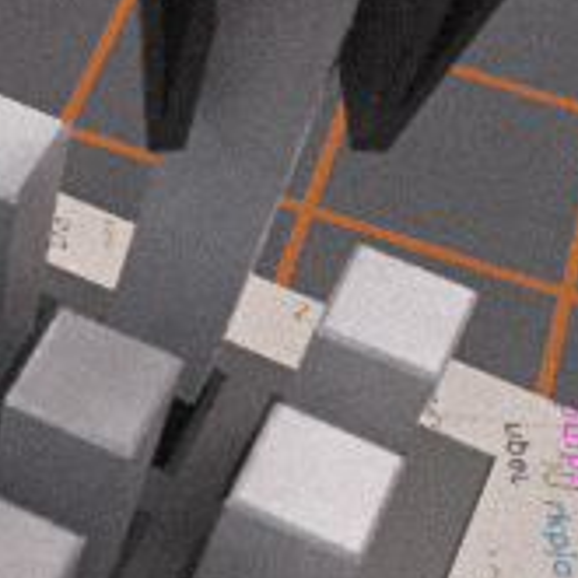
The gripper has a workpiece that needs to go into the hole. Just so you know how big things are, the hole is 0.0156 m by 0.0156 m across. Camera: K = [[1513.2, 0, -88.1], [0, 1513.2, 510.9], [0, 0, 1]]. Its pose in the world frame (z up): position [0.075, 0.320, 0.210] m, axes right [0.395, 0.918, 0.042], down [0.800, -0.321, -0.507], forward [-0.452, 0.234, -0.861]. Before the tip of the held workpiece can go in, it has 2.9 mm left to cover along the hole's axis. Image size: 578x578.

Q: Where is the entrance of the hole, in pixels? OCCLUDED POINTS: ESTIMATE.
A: (136, 395)

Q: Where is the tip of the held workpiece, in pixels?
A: (156, 355)

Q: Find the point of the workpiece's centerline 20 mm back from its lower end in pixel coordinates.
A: (201, 234)

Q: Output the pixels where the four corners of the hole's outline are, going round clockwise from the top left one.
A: (106, 330), (213, 378), (167, 464), (57, 414)

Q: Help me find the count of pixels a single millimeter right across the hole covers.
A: 7.7

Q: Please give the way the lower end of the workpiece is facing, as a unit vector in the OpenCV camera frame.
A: [-0.15, 0.66, 0.74]

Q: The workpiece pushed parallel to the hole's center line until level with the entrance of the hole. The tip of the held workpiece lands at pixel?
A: (152, 368)

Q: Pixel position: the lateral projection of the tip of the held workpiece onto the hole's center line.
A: (139, 383)

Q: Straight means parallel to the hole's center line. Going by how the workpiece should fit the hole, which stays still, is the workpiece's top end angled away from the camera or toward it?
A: The top end is angled 13 degrees away from the camera.

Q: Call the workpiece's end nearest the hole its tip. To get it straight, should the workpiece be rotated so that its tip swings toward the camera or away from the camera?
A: Away from the camera

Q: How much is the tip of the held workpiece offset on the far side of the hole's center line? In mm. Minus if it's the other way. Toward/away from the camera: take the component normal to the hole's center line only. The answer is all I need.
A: 5

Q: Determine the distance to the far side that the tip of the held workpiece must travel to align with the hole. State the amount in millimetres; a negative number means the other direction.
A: -5

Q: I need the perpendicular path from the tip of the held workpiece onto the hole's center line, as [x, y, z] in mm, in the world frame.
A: [3.1, -4.1, 0.0]

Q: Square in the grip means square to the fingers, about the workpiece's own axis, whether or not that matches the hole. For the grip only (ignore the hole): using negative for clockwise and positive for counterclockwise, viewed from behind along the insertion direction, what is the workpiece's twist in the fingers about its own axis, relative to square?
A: -24°

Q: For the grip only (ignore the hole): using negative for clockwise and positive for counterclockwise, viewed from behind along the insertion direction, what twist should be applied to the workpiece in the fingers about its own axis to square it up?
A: 24°

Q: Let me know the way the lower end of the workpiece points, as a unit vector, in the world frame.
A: [0.14, -0.18, -0.97]

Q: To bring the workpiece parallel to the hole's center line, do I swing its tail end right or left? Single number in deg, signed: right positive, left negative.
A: -3

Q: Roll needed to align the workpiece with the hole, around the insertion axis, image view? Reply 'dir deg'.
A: cw 3

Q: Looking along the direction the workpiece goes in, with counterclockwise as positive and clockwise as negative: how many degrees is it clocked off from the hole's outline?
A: 3°

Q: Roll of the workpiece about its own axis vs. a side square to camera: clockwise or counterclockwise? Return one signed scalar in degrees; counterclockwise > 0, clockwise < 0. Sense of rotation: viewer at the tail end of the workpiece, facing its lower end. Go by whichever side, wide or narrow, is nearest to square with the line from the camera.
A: -4

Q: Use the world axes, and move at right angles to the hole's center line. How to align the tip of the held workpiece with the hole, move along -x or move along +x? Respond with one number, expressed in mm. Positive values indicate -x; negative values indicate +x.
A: -3
